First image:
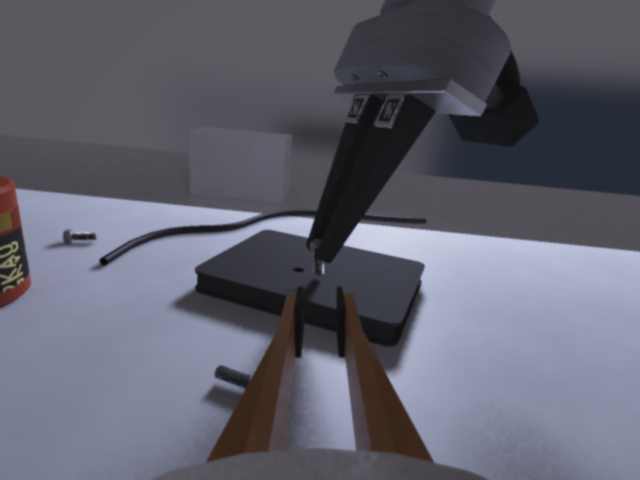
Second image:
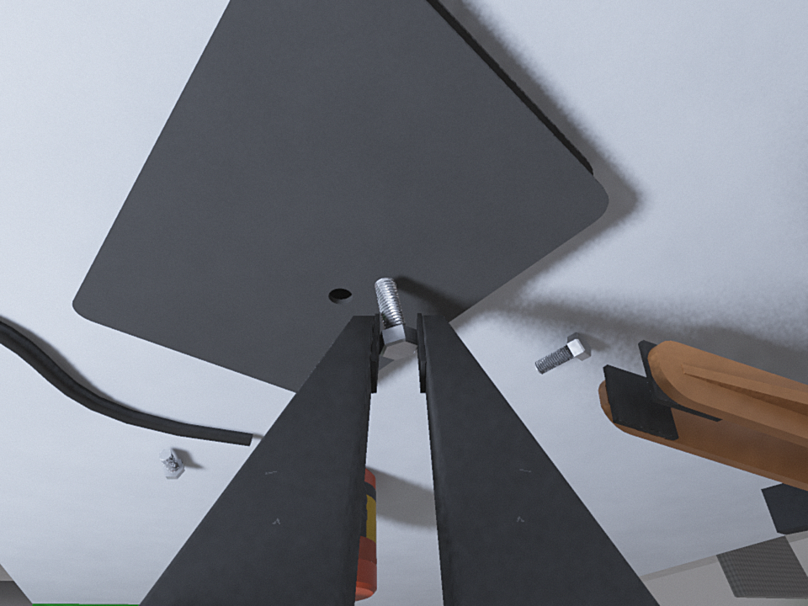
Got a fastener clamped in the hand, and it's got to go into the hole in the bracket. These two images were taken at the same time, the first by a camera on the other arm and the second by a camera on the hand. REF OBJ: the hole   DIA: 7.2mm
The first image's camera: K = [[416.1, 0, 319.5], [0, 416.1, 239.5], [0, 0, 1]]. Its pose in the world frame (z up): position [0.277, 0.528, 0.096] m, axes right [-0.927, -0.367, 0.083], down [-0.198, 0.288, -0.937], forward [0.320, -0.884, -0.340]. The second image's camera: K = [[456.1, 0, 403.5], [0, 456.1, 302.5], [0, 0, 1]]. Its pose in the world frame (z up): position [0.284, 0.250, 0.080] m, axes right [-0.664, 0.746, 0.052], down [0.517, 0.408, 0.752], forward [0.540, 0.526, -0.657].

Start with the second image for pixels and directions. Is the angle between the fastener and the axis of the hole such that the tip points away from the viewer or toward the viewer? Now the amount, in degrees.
Toward, 6°
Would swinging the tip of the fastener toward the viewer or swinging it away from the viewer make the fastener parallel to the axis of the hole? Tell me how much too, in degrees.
Away, 6°
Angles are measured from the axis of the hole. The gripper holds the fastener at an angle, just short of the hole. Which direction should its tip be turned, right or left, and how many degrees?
Right, 9 degrees
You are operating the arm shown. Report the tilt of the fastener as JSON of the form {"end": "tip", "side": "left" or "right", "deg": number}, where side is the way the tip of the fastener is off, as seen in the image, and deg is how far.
{"end": "tip", "side": "left", "deg": 9}
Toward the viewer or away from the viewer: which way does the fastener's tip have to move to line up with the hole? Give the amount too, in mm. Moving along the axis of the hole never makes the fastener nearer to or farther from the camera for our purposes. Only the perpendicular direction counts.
Away, 9 mm
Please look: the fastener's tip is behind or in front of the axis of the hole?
In front
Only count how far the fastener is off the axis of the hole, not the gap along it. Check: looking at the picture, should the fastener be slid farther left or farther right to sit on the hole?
Farther left
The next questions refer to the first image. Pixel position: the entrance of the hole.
(298, 269)
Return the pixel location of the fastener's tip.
(318, 273)
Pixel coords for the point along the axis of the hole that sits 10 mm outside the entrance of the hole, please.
(299, 255)
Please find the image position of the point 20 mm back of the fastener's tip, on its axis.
(319, 245)
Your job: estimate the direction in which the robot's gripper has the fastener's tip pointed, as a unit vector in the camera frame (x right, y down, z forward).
[-0.02, 0.86, 0.51]
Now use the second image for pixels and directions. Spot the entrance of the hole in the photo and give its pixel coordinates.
(340, 296)
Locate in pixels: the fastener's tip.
(384, 283)
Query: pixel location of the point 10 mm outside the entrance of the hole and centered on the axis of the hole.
(339, 322)
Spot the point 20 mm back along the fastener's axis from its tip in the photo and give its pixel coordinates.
(398, 344)
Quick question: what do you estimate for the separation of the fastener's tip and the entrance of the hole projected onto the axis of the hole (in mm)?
3 mm
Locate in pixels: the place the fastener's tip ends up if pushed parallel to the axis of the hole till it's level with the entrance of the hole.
(384, 275)
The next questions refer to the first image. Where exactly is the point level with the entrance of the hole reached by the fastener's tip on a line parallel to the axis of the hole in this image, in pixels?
(318, 278)
